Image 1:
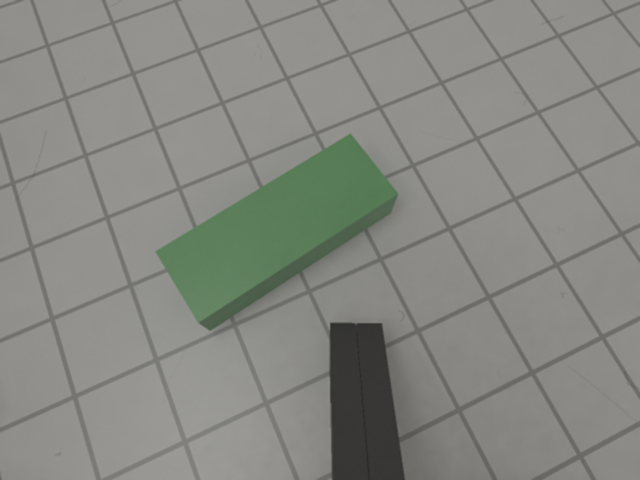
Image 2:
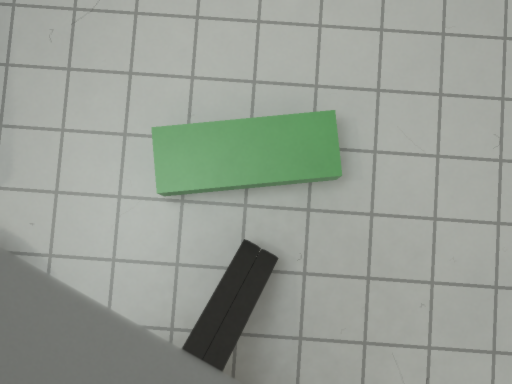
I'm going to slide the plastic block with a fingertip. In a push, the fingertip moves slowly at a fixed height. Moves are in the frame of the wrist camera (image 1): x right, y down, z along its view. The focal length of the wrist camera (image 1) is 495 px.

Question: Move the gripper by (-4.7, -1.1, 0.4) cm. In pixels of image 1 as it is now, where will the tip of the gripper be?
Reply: (188, 293)

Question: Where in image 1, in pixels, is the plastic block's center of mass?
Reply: (281, 230)

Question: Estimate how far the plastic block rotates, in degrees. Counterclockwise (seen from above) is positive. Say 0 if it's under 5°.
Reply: -20
